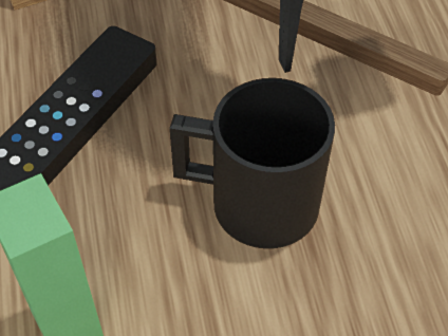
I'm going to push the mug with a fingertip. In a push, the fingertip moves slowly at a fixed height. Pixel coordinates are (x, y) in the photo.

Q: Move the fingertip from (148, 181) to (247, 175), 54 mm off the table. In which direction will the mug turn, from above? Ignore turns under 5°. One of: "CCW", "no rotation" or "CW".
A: CCW
